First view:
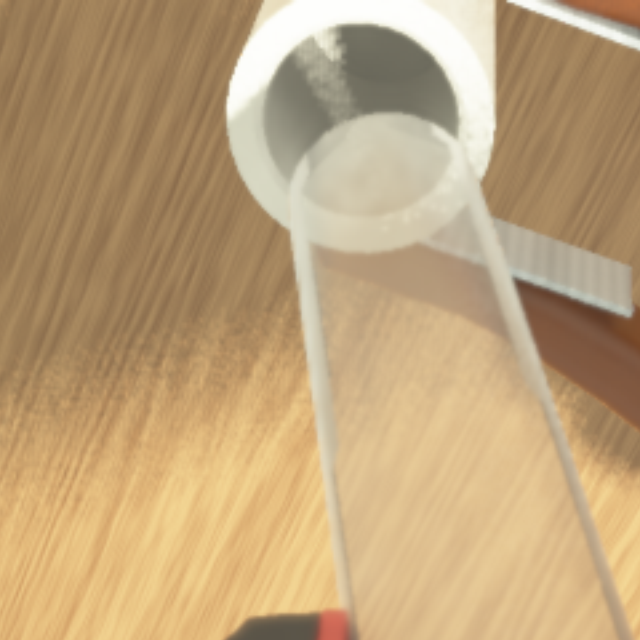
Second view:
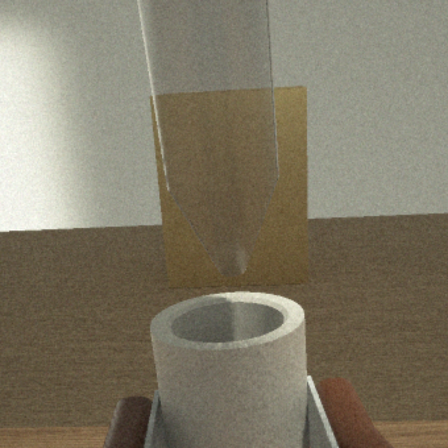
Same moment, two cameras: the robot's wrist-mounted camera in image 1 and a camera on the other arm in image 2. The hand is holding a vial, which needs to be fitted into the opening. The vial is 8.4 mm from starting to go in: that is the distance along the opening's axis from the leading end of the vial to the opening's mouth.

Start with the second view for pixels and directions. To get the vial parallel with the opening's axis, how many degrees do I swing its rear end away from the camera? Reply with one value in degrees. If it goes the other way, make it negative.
9.3

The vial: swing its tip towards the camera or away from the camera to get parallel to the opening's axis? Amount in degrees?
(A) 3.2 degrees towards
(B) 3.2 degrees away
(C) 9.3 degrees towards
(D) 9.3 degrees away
C

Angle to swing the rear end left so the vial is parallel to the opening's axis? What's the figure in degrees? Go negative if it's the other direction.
-1.3

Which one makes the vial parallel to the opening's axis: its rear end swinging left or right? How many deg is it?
right, 1.3 degrees

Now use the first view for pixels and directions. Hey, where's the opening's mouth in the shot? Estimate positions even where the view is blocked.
[360, 125]

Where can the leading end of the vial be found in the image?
[369, 139]

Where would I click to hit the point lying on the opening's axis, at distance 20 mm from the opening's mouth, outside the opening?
[346, 194]

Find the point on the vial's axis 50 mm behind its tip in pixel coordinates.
[431, 407]

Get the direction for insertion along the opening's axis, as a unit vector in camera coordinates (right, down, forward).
[0.03, -0.54, 0.84]

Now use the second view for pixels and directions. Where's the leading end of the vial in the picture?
[232, 270]

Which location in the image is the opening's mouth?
[227, 317]

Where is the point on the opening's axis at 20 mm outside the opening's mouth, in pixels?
[216, 198]

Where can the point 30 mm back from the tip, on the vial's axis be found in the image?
[211, 73]

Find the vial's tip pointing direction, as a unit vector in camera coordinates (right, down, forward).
[0.10, 0.84, 0.53]

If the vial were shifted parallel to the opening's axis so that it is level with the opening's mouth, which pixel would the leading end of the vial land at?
[236, 318]

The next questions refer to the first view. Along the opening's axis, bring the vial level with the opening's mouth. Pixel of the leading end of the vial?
[373, 112]

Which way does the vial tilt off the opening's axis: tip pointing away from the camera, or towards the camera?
towards

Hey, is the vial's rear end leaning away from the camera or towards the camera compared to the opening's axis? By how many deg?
away, 2.6 degrees
